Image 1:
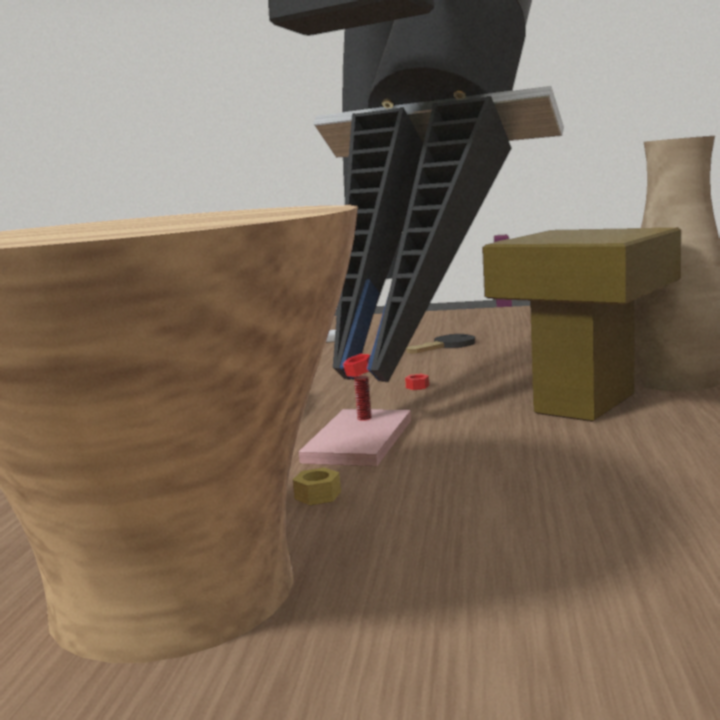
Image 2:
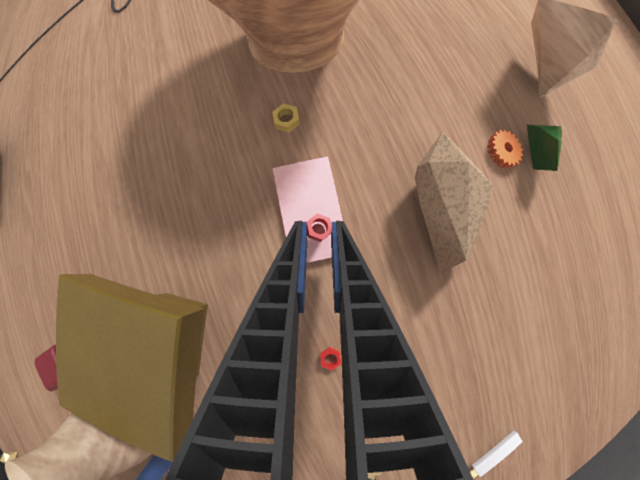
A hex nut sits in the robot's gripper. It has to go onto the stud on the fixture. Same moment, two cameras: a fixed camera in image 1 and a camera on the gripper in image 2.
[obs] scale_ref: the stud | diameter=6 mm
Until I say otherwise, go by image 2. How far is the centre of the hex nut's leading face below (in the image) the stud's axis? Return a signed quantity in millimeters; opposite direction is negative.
-0.1
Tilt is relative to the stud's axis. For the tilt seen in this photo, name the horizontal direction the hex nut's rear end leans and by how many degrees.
Right, 9°
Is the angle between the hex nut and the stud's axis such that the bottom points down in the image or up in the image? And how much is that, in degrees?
9 deg down
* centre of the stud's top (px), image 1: [361, 377]
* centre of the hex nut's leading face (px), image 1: [360, 371]
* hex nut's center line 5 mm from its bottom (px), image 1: [356, 359]
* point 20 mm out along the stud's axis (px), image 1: [357, 326]
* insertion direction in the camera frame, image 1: [0.08, 0.97, 0.23]
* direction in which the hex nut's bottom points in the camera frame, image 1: [0.29, 0.92, 0.27]
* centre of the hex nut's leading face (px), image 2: [318, 229]
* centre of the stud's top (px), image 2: [318, 230]
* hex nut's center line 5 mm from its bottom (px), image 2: [320, 226]
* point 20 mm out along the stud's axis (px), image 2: [317, 224]
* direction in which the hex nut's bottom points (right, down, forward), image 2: [-0.16, 0.22, 0.96]
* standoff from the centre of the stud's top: 2.3 mm
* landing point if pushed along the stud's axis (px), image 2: [318, 230]
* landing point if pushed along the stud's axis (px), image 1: [361, 377]
